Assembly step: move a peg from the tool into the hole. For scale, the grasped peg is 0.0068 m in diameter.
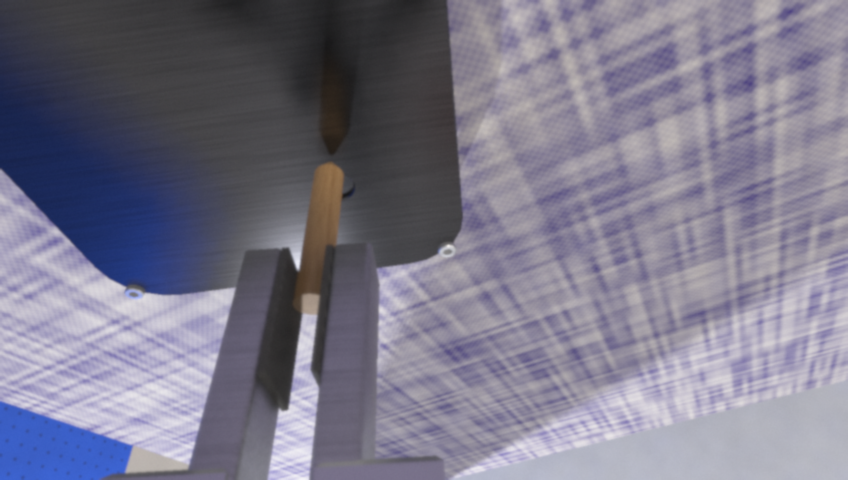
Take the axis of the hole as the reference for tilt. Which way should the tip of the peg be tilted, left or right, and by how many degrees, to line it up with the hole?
Left, 3 degrees

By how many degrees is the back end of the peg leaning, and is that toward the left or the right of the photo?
3°, toward the left.

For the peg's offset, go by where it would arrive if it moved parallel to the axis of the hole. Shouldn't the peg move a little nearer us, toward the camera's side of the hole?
No

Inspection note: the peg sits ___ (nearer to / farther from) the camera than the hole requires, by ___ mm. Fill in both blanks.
Nearer to, 8.6 mm

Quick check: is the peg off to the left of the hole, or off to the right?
It's off to the left.

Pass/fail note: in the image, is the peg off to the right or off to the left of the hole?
Off to the left
